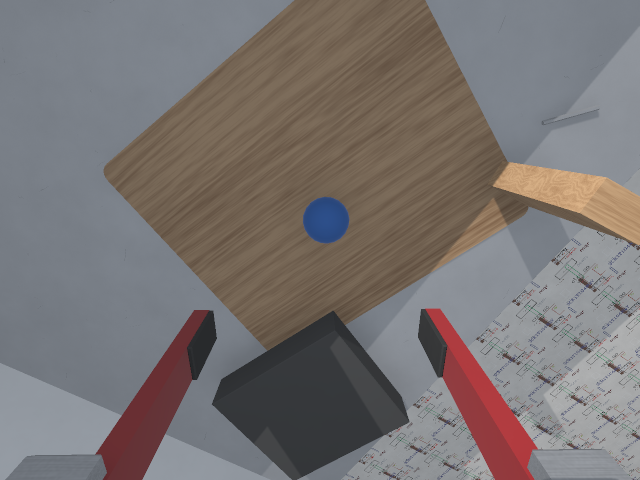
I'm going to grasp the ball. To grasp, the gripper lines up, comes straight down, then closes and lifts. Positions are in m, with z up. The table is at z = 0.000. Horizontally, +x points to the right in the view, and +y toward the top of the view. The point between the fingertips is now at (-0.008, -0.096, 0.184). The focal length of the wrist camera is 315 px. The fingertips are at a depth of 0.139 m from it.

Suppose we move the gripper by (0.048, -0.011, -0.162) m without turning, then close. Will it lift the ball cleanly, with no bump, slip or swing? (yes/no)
no

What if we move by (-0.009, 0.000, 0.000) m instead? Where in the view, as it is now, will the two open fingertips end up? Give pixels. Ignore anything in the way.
(194, 324) and (398, 322)

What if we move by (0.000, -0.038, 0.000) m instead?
(224, 392) and (410, 391)
